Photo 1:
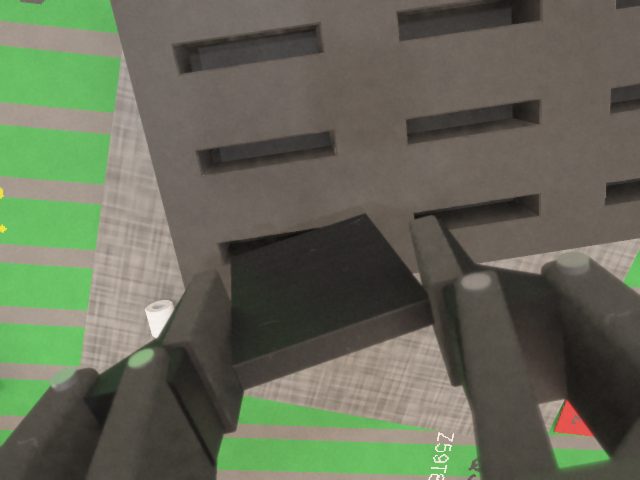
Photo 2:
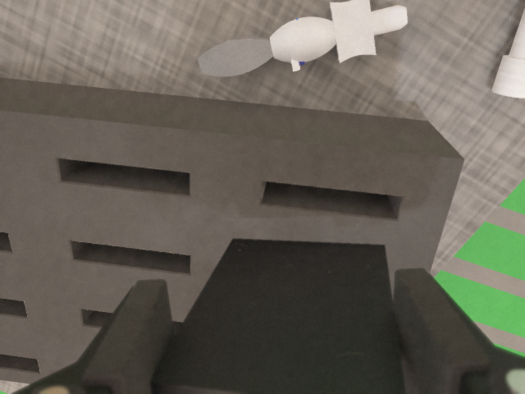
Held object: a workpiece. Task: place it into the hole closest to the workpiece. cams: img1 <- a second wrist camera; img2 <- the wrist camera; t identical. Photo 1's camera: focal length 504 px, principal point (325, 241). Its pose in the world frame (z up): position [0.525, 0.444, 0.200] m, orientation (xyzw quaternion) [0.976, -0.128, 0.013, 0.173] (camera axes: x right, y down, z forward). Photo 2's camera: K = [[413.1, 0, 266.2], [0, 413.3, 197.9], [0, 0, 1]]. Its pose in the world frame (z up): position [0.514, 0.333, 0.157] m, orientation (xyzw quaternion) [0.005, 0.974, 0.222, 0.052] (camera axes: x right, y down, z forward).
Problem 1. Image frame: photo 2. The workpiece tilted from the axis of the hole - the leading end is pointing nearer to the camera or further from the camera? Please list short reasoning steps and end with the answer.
If it were straight, the workpiece would be seen about 33° from end-on
It's seen about 29° from end-on
Its back end leans 33 - 29 = 4° nearer to the camera, so its leading end points further from the camera
So: Further

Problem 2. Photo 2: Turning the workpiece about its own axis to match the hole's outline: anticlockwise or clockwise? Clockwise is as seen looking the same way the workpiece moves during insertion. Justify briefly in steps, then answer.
Across its leading end, its midline runs from (233, 247) to (384, 254)
Matched to the hole, that would run from (233, 238) to (382, 264)
So it's rolled about 8° anticlockwise
So: Clockwise

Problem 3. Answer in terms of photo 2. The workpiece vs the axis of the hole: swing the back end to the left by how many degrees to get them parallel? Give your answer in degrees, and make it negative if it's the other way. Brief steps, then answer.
Leading end at (306, 251)
30 mm back along its center line: (290, 321)
If it were straight, that would be at (304, 330)
The difference has a component of 13.1 px to the left
At about 4.83 px/mm, that's 13.1 / 4.83 = 2.7 mm
Its back end leans asin(2.7 / 30) = 5° that way, so its leading end points to the right
So: -5

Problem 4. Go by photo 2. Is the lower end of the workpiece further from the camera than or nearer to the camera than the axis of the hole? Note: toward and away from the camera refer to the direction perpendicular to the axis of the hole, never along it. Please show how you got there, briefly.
Photo 2: leading end at (306, 251), hole at (330, 200)
Photo 1: leading end at (301, 244), hole at (284, 244)
Let g be the gap along the axis, d the offset away from photo 2's camera, and s the offset to the right in photo 2
s ≈ -7.3 mm
In photo 2 it looks 13.1 mm out along the axis: 0.44 g + 0.9 d + 0.06 s = 13.1
In photo 1 it looks -0.2 mm out along the axis: 0.34 g - 0.88 d + 0.32 s = -0.2
Solving: g = 20.0 mm, d = 5.3 mm
So: Further

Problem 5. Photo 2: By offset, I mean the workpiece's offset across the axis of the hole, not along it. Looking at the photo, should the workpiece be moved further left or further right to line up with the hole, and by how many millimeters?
Further right, 7.3 mm

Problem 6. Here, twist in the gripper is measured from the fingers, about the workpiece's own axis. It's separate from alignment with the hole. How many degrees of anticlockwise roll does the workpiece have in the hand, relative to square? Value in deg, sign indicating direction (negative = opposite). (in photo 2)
0
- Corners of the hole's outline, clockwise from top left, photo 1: (218, 243), (345, 224), (348, 245), (223, 265)
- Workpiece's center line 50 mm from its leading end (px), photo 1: (334, 337)
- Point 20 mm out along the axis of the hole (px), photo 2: (333, 233)
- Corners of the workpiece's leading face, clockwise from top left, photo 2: (232, 237), (384, 244), (383, 265), (234, 257)
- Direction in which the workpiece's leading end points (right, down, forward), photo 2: [0.19, -0.37, 0.91]
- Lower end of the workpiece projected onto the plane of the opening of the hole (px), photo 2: (307, 216)
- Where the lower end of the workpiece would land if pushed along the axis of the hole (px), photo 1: (300, 223)
